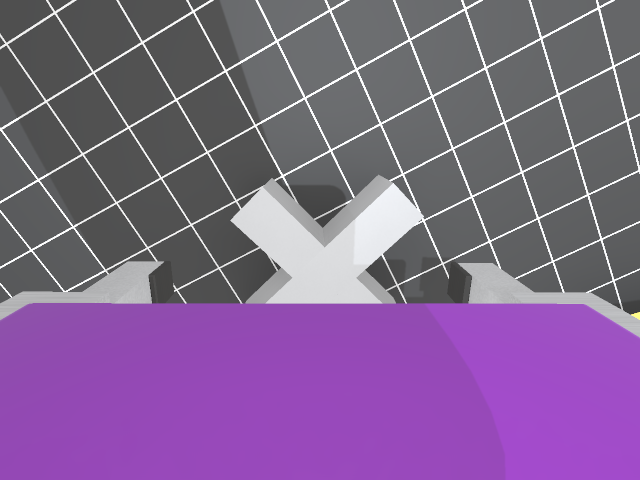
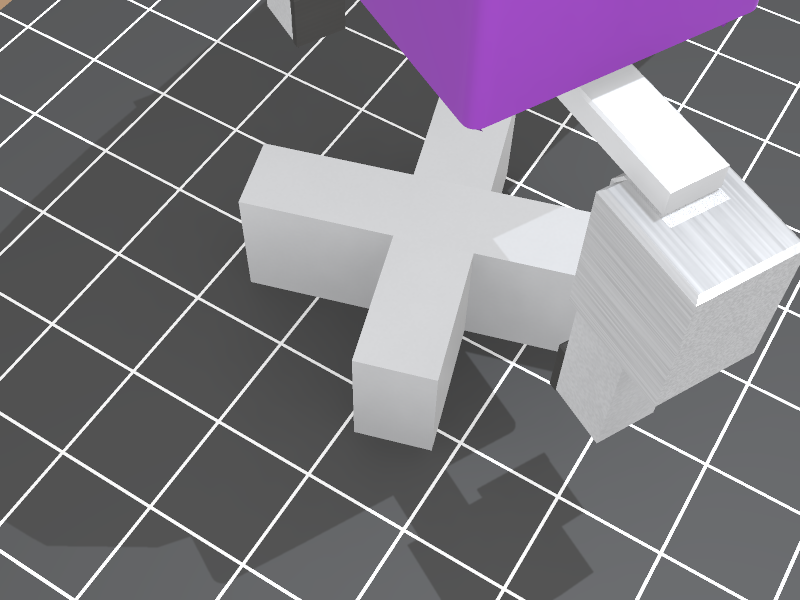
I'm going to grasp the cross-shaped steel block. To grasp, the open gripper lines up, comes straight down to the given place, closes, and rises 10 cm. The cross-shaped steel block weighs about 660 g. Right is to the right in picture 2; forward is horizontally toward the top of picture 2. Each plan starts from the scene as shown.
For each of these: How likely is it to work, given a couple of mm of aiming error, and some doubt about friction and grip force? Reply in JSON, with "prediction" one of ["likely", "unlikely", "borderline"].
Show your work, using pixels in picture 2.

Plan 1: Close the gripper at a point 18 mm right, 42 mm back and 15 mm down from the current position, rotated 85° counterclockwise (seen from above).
Open fingertips: [287, 485] and [731, 297]
Their height above the table: 19 mm
Way in: clear.
The fingers overlap it by 12 mm from their tips.
They meet a corner or a slope.
That's too steep for friction to hold.
Answer: {"prediction": "unlikely"}

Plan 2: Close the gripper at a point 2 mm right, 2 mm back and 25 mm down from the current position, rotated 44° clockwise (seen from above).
Open fingertips: [383, 460] and [484, 103]
Their height above the table: 8 mm
Way in: clear.
The fingers overlap it by 22 mm from their tips.
Width at the pads: 83 mm
Once gripped, the pads press on it head-on.
Weight: about 660 g
Center of mass: [439, 254], 1 mm horizontally from the middle of where it's gripped
The pads can hold that.
Answer: {"prediction": "likely"}
